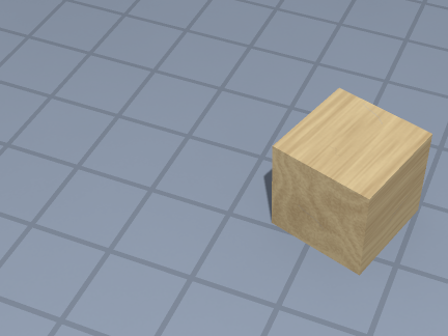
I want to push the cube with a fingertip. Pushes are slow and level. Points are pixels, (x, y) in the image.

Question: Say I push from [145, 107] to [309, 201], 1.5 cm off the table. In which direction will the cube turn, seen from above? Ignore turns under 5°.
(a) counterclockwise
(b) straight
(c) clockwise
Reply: a
